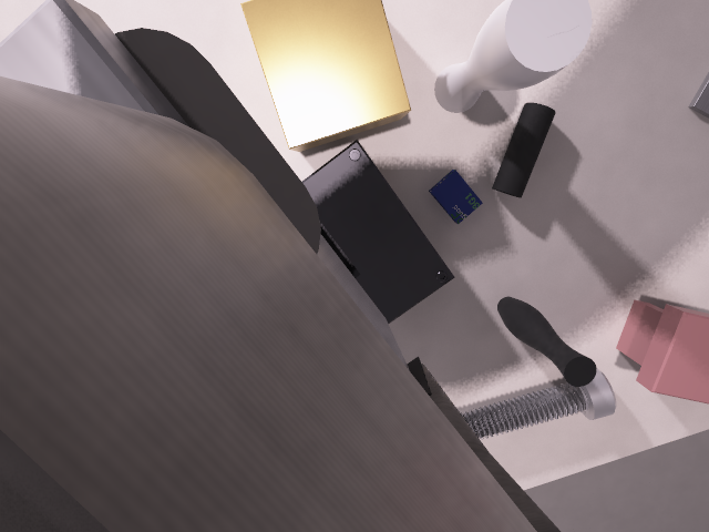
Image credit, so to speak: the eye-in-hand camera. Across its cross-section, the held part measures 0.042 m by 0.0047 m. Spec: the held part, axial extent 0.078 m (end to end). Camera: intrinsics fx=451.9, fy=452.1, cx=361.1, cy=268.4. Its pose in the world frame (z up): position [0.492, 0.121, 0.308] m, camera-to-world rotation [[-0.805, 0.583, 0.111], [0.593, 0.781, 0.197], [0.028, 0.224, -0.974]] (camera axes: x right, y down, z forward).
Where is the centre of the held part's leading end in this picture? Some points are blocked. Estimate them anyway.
x=349, y=280
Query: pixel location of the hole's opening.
x=332, y=245
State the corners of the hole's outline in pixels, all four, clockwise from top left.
x=303, y=216, x=311, y=210, x=360, y=274, x=352, y=280
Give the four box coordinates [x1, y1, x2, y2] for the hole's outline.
[303, 210, 360, 280]
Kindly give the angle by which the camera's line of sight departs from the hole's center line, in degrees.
10
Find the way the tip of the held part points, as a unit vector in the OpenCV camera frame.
[-0.03, -0.08, 1.00]
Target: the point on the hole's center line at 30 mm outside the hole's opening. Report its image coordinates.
x=330, y=257
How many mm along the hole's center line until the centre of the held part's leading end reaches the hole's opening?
Unclear when looking along the axis: probably 46 to 71 mm. A side view would help.
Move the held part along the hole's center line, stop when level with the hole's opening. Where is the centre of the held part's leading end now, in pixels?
x=349, y=251
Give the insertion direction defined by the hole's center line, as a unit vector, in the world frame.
[0.00, 0.00, -1.00]
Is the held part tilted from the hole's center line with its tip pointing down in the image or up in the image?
Down
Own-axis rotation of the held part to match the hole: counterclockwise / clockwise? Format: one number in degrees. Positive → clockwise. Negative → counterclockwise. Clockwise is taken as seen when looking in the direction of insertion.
+1
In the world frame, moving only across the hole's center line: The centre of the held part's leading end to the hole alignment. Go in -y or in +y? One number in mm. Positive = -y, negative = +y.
+8
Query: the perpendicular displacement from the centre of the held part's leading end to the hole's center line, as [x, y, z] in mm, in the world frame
[5.3, -7.5, 0.0]
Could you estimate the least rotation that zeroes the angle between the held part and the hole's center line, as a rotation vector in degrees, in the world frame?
[-6, 5, 0]
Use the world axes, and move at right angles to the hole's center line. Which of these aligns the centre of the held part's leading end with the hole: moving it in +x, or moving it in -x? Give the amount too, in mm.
5 mm +x
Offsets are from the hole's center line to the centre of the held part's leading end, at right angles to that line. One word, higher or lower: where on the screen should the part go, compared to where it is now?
higher
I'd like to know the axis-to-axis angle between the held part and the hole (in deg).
8
